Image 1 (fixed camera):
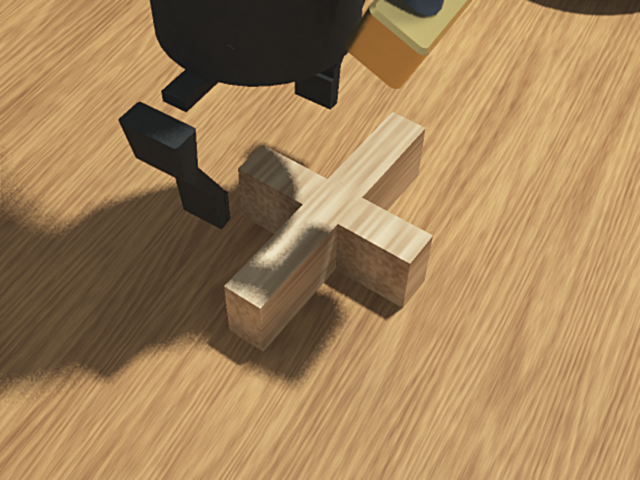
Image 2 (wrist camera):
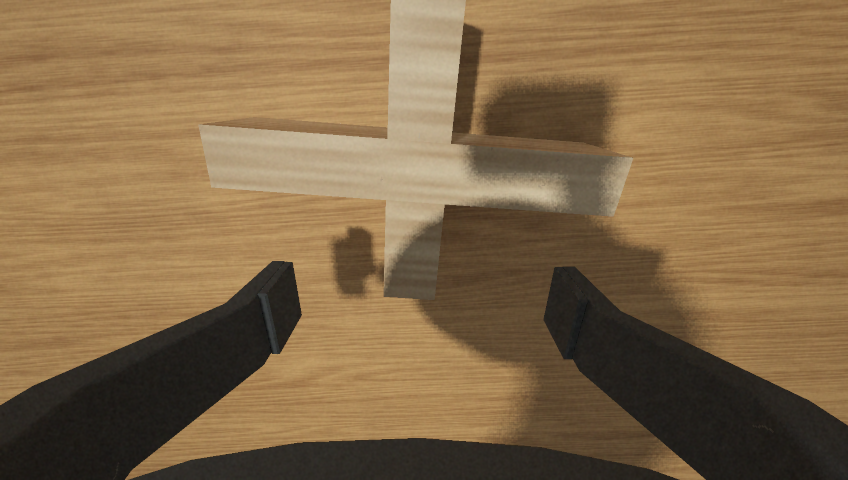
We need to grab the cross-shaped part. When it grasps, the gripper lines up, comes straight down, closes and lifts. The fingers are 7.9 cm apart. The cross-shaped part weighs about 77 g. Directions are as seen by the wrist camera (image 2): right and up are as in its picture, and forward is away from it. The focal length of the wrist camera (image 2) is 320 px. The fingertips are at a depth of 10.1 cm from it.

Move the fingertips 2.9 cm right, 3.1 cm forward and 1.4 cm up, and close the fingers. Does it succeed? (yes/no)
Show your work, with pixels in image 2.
Open fingertips: (397, 244) and (588, 248)
Their height above the table: 1.2 cm
Way in: a finger hits the cross-shaped part at (388, 292).
Answer: no

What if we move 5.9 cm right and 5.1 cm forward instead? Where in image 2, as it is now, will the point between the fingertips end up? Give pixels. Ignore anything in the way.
(548, 274)
